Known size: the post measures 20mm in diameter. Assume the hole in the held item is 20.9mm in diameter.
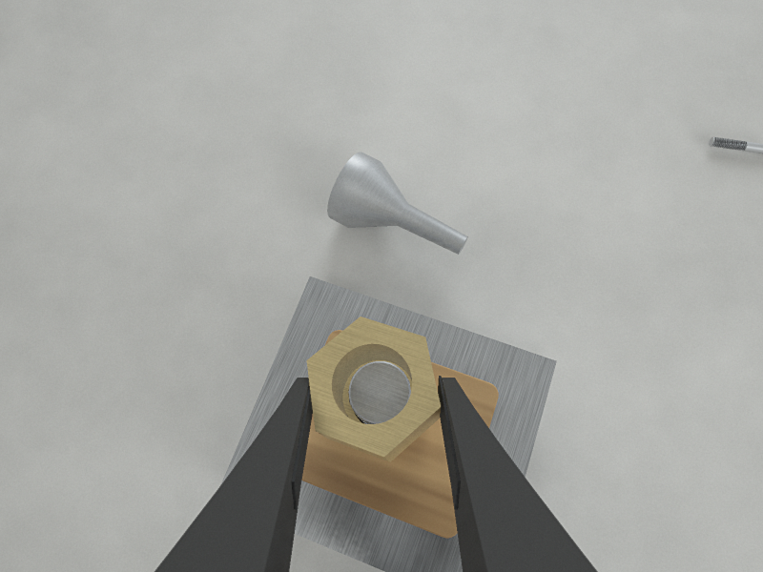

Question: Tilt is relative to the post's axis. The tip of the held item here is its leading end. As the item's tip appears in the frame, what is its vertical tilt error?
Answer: Tip tilted down
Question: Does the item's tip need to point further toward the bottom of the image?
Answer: No
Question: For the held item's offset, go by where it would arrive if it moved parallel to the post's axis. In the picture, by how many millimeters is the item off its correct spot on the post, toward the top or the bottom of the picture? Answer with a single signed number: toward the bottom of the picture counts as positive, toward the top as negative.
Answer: +3 mm
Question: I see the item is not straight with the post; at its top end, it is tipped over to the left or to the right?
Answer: It is tipped to the left.
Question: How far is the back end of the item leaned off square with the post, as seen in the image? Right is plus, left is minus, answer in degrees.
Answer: -4.3°
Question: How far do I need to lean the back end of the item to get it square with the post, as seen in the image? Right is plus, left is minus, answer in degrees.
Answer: 4.3°
